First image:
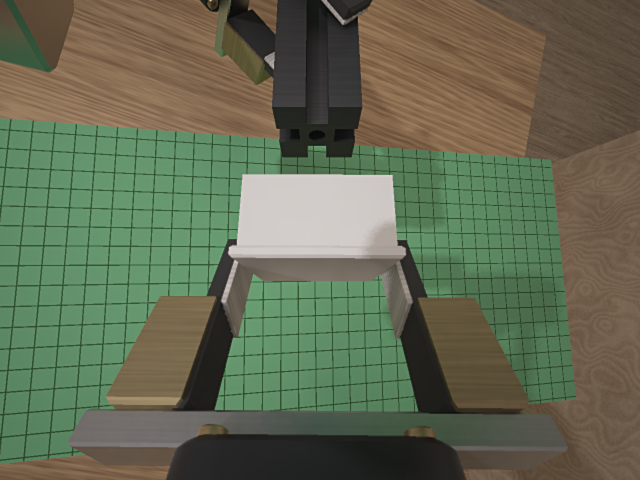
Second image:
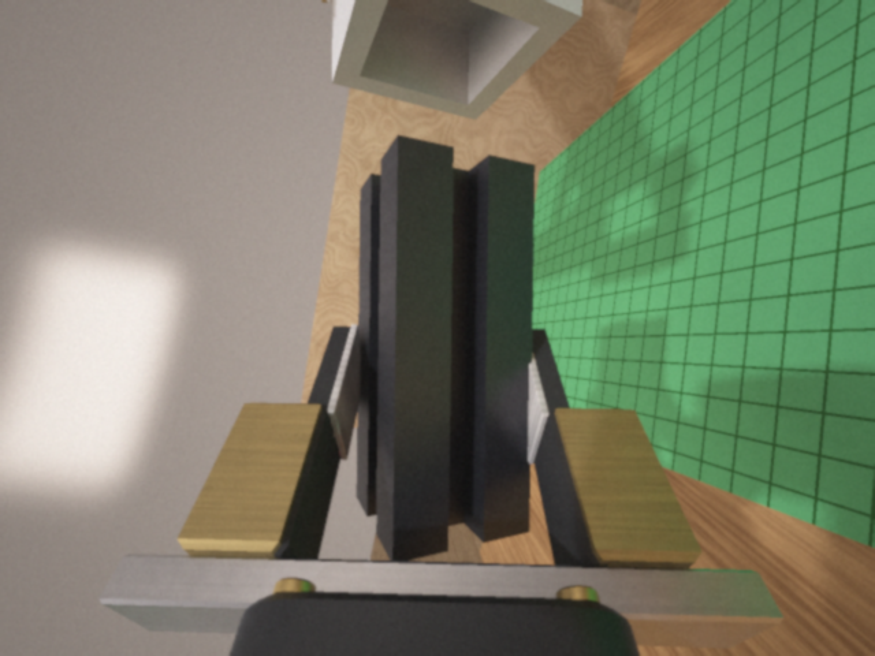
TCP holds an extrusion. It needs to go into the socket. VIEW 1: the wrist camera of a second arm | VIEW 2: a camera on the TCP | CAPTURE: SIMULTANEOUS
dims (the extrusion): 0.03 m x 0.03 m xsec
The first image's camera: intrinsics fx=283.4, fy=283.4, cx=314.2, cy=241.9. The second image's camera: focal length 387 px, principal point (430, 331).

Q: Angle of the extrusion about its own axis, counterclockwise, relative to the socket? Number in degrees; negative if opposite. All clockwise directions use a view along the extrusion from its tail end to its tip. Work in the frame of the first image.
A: 0
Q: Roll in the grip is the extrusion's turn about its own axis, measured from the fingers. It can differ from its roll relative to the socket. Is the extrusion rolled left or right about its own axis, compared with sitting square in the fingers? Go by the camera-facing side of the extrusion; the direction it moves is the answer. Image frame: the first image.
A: left
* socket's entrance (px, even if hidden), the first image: (317, 204)
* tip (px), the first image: (317, 135)
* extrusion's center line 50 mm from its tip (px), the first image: (317, 35)
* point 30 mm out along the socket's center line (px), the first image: (317, 131)
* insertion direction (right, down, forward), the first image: [-0.01, 0.96, -0.27]
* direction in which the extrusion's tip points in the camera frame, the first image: [0.00, 0.96, -0.27]
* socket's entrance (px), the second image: (441, 54)
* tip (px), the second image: (439, 178)
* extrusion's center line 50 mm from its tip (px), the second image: (436, 396)
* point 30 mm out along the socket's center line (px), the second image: (439, 185)
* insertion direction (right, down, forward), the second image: [0.01, -1.00, -0.01]
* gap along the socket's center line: 28.3 mm
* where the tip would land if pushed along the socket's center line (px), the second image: (441, 53)
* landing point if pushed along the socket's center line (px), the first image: (316, 204)
